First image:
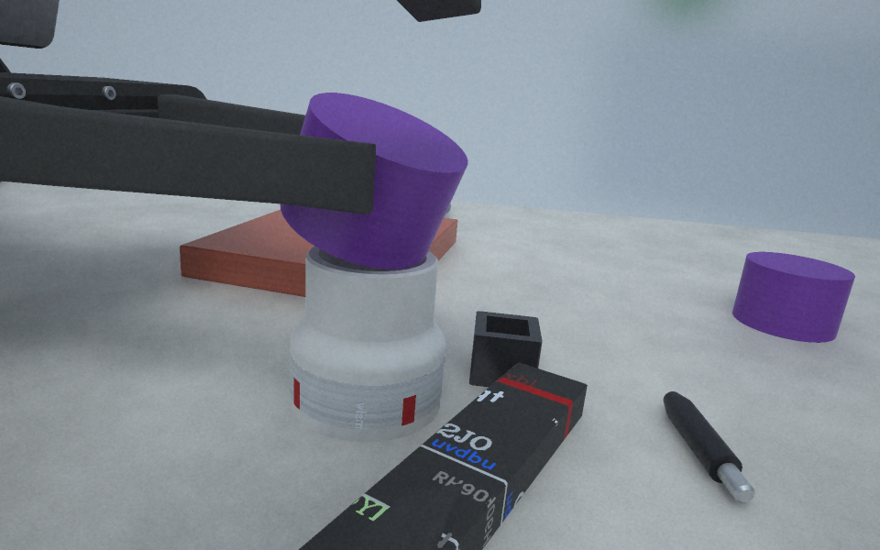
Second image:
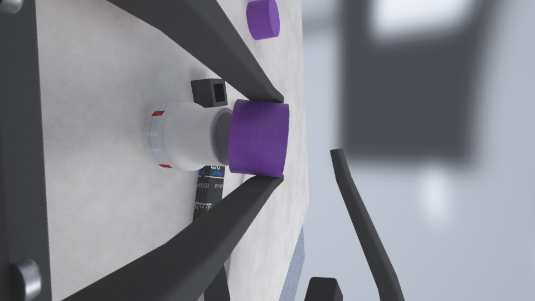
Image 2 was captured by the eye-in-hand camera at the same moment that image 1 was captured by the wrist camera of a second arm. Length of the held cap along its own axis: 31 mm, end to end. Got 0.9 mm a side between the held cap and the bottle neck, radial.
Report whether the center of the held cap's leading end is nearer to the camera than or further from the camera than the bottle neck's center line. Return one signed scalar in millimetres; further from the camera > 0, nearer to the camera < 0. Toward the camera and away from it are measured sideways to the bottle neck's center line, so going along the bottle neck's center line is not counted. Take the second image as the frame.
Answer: -6.0
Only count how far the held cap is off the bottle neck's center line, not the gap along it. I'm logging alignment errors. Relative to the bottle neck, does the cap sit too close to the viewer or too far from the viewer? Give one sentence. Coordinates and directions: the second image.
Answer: It sits too close to the viewer.
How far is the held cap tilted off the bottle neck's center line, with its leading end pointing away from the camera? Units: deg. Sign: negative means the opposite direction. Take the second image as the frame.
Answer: -21
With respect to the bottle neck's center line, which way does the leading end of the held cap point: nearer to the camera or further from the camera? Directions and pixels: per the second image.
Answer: Nearer
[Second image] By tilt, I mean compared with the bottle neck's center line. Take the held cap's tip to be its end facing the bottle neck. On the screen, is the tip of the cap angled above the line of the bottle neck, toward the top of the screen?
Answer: Yes
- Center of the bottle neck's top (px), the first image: (373, 254)
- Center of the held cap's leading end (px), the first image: (356, 224)
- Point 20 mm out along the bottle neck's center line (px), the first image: (376, 188)
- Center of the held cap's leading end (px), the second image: (235, 136)
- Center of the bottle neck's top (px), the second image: (228, 136)
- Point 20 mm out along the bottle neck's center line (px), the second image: (255, 136)
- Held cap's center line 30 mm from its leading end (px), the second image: (282, 140)
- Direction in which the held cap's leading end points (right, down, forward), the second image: [-1.00, -0.09, -0.02]
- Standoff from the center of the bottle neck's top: 8.5 mm
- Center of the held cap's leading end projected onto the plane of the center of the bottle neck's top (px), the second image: (223, 136)
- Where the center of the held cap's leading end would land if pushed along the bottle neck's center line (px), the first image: (355, 251)
